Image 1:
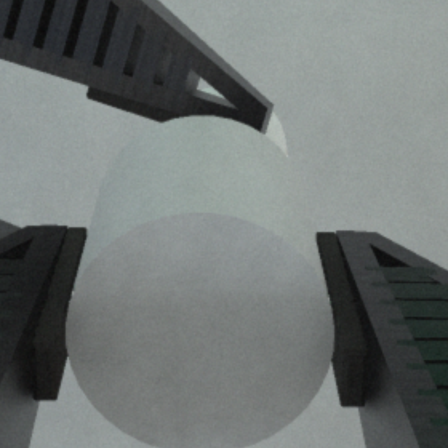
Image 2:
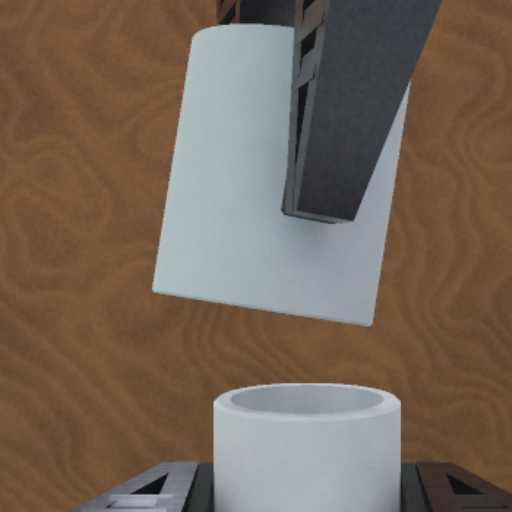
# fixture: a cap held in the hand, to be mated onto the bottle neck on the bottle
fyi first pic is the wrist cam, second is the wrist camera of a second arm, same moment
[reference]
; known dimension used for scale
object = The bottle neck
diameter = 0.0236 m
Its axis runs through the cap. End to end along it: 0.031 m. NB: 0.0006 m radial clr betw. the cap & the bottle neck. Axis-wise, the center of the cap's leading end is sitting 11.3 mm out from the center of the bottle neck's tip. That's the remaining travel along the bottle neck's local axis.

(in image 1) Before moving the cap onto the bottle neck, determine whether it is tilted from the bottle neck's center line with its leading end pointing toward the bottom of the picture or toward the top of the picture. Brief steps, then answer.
Leading end at x=201, y=215
30 mm back along its center line: x=199, y=331
If it were straight, that would be at x=184, y=281
The difference has a component of 50.8 px toward the bottom of the picture
At about 9.53 px/mm, that's 50.8 / 9.53 = 5.3 mm
Its back end leans asin(5.3 / 30) = 10° that way, so its leading end points toward the top of the picture
Answer: Up

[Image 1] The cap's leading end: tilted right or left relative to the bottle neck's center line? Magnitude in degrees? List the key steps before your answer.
Leading end at x=201, y=215
30 mm back along its center line: x=199, y=331
If it were straight, that would be at x=184, y=281
The difference has a component of 14.6 px right
At about 9.74 px/mm, that's 14.6 / 9.74 = 1.5 mm
Its back end leans asin(1.5 / 30) = 3° that way, so its leading end points left
Answer: 3 degrees left

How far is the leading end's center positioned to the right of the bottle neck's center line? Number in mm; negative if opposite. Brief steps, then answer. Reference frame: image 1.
Leading end at x=201, y=215, bottle neck at x=202, y=235
Gap along the axis ≈ 11.3 mm
Pushed straight on, it lands at x=206, y=196
Its miss has a component of 4.0 px right
Scale that way ≈ 7.07 px/mm
Offset = 4.0 / 7.07 = 0.6 mm
Answer: 0.6

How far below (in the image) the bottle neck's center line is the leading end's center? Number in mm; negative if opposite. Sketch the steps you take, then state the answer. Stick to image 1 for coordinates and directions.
Leading end at x=201, y=215, bottle neck at x=202, y=235
Gap along the axis ≈ 11.3 mm
Pushed straight on, it lands at x=206, y=196
Its miss has a component of 39.1 px toward the top of the picture
Scale that way ≈ 6.97 px/mm
Offset = 39.1 / 6.97 = 5.6 mm
Answer: -5.6

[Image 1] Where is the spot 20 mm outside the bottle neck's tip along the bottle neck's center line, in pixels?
x=193, y=276

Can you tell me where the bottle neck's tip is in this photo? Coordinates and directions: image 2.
x=307, y=398

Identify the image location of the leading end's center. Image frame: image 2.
x=262, y=309

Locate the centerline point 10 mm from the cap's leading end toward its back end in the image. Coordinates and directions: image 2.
x=275, y=229

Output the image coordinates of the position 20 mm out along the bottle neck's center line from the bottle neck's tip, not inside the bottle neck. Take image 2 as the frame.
x=307, y=239

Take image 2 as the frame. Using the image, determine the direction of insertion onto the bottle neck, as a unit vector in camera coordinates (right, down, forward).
[0.00, 1.00, 0.09]

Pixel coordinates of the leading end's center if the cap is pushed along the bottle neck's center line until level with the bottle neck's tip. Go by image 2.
x=262, y=399

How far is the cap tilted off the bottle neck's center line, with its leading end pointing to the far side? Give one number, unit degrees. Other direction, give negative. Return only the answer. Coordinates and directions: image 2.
-5
